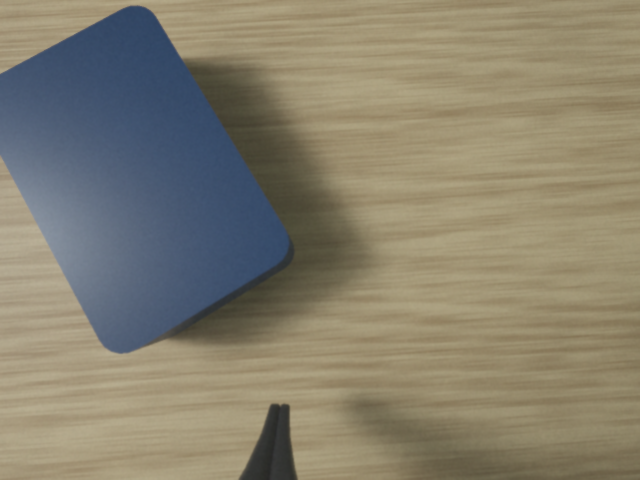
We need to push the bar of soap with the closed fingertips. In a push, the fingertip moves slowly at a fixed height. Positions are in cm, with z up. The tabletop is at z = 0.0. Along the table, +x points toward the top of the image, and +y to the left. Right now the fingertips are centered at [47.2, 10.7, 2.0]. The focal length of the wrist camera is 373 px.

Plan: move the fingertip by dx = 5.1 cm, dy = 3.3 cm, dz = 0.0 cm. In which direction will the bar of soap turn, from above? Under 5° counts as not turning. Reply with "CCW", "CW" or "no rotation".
no rotation

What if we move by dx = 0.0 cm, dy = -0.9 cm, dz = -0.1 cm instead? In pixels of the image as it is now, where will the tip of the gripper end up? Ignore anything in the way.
[313, 412]
